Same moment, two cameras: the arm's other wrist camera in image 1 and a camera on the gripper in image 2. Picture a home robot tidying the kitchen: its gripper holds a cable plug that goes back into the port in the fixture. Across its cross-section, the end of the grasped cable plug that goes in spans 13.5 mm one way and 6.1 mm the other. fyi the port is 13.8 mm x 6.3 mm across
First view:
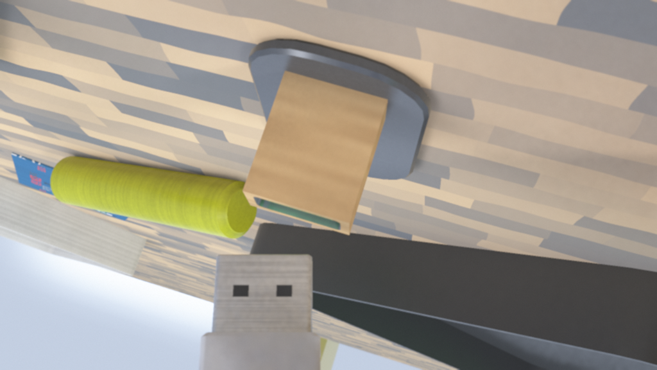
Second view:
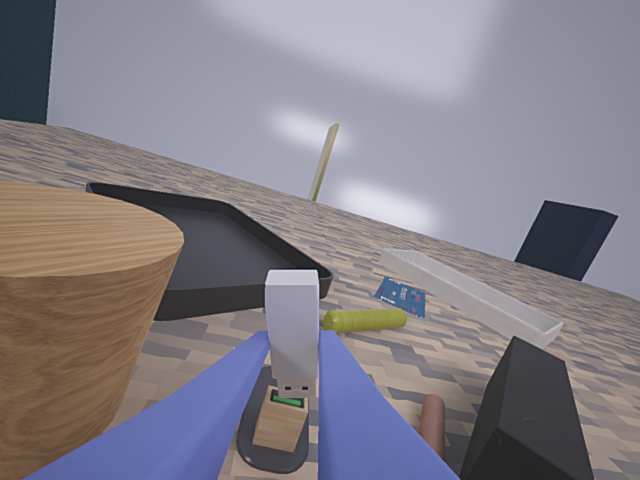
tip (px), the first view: [265, 261]
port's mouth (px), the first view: [297, 213]
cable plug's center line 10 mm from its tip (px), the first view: [262, 329]
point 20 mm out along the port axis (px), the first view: [255, 341]
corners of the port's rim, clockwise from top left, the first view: [252, 195], [340, 222], [340, 230], [257, 205]
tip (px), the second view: [297, 390]
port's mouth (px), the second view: [287, 398]
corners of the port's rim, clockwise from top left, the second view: [271, 388], [304, 396], [304, 409], [269, 401]
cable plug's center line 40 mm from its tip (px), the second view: [293, 303]
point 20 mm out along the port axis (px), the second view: [302, 356]
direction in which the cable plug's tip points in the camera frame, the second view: [0.00, 0.90, 0.44]
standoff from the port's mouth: 9 mm
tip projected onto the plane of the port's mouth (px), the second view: [290, 410]
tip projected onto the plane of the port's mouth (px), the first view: [284, 203]
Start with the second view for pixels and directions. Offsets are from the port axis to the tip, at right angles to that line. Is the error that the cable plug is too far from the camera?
No
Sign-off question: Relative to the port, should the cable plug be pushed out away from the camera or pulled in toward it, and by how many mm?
Out away from the camera, 5 mm
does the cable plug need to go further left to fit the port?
yes
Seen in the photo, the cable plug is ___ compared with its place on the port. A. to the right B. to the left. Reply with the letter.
A
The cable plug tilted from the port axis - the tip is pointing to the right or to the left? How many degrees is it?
right, 15°
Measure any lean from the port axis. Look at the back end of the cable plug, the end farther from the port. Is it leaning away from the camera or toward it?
Toward it
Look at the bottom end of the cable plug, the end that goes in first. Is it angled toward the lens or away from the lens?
away
